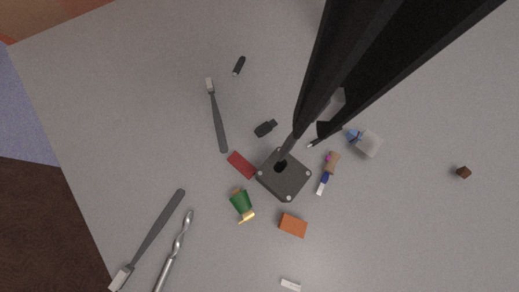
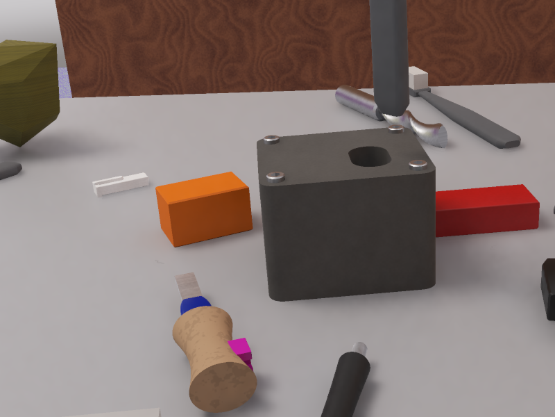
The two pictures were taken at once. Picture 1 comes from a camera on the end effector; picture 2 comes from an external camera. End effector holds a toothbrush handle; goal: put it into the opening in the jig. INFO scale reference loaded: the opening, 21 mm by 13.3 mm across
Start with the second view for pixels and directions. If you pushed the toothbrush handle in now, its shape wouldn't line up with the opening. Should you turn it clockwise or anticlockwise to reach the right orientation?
Turn it clockwise.
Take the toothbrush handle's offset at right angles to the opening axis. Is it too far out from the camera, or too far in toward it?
Too far in toward the camera, 2.0 mm.
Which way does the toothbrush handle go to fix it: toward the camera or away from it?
Away from the camera, 2.0 mm.
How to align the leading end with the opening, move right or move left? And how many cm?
0.77 cm left
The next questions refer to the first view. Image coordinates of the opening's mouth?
(280, 165)
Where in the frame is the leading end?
(279, 157)
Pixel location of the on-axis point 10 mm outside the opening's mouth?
(281, 164)
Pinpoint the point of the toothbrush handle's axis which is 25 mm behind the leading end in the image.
(283, 151)
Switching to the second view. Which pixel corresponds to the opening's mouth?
(369, 156)
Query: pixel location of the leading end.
(392, 113)
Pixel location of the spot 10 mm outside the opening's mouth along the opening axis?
(368, 127)
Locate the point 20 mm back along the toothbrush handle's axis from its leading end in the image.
(389, 52)
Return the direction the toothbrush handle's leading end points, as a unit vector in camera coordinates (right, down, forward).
[0.10, 0.91, 0.41]
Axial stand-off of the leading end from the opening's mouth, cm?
1.50 cm
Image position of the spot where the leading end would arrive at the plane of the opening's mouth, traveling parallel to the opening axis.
(393, 157)
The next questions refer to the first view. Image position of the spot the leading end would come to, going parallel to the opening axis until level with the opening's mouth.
(277, 160)
